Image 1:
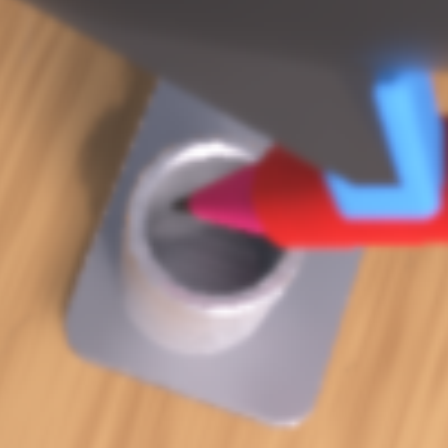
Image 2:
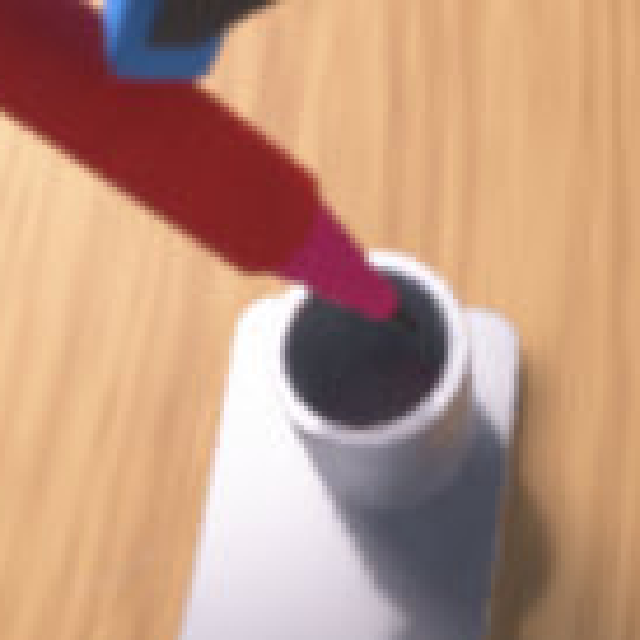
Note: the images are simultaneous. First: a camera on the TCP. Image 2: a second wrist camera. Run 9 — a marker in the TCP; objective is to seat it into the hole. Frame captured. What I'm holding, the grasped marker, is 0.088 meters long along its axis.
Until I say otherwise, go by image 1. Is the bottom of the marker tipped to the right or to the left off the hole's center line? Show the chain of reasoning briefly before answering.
Bottom at (174, 205)
30 mm back along its center line: (304, 192)
If it were straight, that would be at (198, 126)
The difference has a component of 123.4 px to the right
At about 8.66 px/mm, that's 123.4 / 8.66 = 14.2 mm
Its rear end leans asin(14.2 / 30) = 28° that way, so its bottom points to the left
=> Left
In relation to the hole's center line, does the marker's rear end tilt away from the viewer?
No
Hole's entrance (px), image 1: (218, 221)
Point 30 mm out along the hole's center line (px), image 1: (250, 147)
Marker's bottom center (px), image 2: (416, 327)
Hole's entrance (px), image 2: (366, 346)
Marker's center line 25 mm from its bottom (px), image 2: (292, 234)
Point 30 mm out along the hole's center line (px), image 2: (333, 241)
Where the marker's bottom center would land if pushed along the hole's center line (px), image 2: (418, 339)
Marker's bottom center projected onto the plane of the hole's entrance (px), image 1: (172, 214)
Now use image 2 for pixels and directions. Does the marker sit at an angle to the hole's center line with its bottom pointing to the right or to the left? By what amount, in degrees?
26 degrees right
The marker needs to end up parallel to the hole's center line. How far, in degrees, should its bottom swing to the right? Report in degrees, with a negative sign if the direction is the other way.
-26
